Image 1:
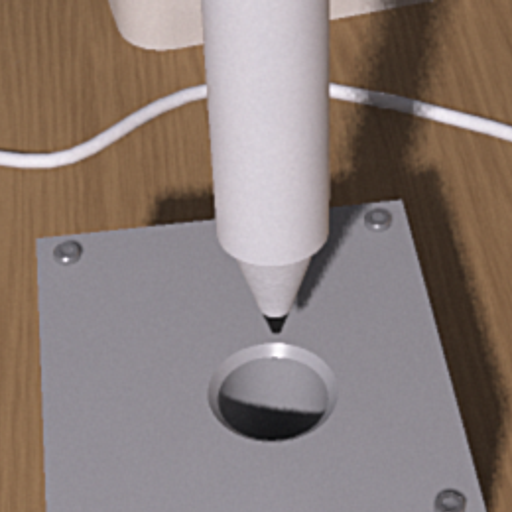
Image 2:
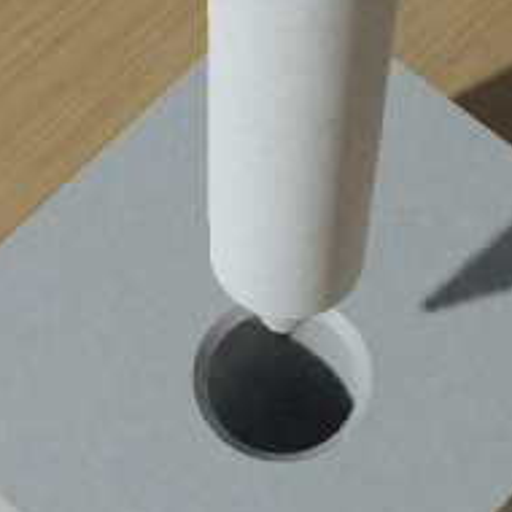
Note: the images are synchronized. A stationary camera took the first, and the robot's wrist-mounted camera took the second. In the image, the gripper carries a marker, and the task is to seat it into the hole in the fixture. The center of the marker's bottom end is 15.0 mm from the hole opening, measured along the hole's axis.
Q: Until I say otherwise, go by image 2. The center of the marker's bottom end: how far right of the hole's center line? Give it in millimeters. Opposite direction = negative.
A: 0

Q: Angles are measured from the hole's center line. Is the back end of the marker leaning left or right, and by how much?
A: Right, 3°

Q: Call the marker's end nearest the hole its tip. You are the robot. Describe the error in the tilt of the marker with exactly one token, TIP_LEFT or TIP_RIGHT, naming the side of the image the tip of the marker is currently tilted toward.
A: TIP_LEFT

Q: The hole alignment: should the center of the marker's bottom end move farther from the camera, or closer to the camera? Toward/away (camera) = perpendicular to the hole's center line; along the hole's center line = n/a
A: Farther

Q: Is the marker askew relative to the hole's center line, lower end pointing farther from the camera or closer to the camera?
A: Closer

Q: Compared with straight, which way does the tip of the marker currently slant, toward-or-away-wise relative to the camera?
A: Toward the camera
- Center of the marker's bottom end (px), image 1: (276, 330)
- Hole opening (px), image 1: (272, 391)
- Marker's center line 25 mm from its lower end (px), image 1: (272, 203)
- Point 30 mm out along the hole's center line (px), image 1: (268, 259)
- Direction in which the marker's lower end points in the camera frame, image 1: [0.05, 0.66, 0.75]
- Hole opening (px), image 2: (282, 375)
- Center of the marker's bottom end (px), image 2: (282, 332)
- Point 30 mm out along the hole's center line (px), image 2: (277, 270)
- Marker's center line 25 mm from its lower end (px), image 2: (288, 226)
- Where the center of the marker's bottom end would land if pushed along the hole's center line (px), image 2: (284, 382)
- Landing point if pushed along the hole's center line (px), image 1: (277, 393)

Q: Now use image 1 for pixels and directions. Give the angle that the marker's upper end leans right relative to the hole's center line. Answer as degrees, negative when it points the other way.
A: 0
